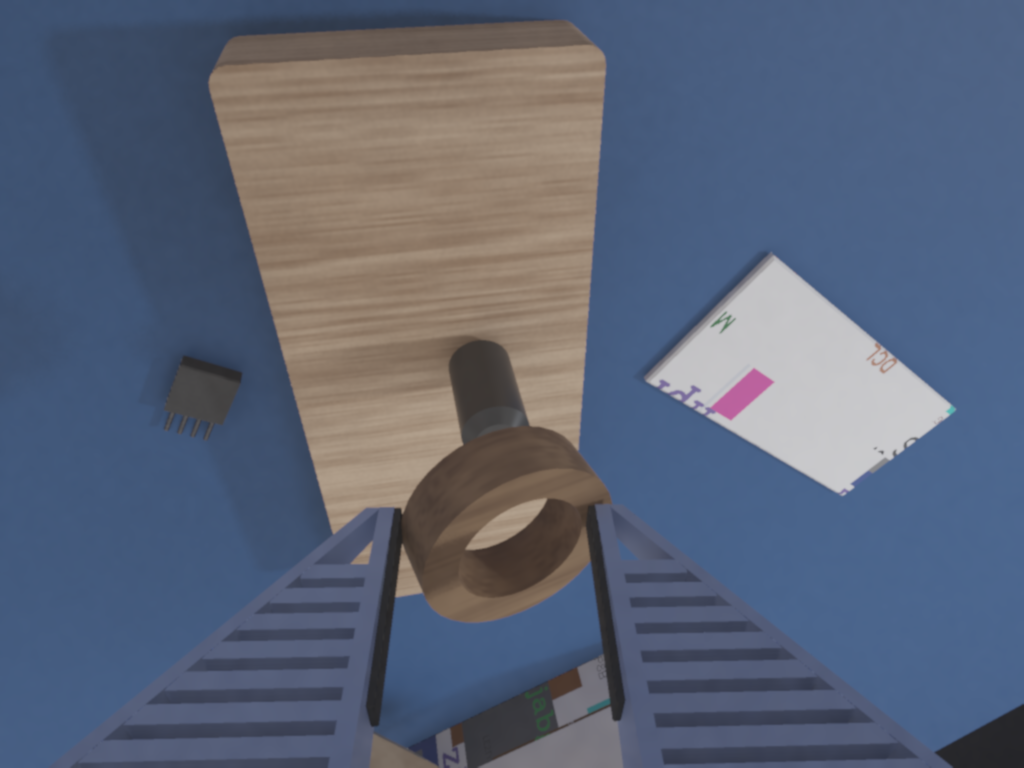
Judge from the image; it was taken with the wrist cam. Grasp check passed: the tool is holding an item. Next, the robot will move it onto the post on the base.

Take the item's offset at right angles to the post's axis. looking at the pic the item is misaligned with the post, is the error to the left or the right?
to the left

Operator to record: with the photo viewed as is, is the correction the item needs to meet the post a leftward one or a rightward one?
Rightward

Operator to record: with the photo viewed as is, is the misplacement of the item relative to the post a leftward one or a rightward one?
Leftward

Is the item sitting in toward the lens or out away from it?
in

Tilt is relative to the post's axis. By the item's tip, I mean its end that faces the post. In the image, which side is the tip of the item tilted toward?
Left

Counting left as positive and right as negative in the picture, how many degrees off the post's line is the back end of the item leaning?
-15°

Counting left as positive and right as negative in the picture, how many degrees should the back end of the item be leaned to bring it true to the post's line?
15°
